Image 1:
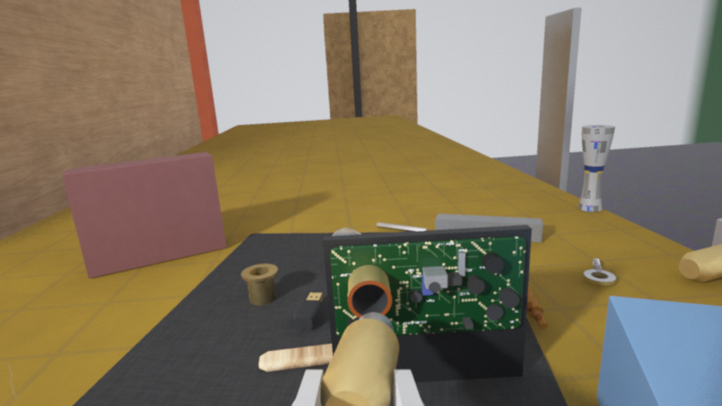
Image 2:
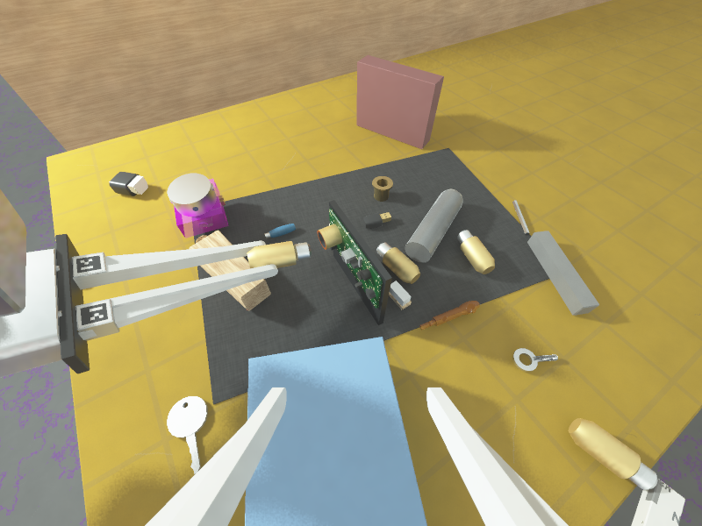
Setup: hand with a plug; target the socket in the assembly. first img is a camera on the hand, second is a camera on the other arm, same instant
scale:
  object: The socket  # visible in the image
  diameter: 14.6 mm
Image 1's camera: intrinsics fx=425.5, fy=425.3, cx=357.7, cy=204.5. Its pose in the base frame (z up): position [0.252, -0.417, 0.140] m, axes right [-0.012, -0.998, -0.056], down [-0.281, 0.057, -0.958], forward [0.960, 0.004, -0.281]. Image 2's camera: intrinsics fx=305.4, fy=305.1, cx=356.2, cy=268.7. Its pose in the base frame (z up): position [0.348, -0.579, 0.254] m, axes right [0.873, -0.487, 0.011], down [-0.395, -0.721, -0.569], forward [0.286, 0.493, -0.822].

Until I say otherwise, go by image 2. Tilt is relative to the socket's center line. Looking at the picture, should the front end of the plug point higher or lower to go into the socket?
higher
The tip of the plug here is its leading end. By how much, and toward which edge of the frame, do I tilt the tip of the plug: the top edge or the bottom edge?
13° toward the top edge
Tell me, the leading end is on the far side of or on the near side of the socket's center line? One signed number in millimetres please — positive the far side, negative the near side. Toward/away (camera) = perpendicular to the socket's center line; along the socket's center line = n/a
2.8
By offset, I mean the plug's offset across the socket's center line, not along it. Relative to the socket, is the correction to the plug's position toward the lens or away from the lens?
Toward the lens
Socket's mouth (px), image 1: [369, 300]
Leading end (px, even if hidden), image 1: [375, 327]
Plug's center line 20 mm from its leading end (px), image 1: [367, 354]
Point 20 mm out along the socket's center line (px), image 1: [371, 328]
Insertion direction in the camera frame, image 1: [-0.01, -0.28, 0.96]
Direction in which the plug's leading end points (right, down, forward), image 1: [0.18, -0.18, 0.97]
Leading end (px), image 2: [310, 250]
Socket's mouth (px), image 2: [321, 239]
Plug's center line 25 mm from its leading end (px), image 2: [280, 255]
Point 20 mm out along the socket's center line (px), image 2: [300, 248]
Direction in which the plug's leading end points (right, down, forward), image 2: [0.94, -0.19, 0.28]
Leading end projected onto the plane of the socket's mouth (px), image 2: [323, 244]
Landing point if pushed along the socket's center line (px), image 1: [374, 310]
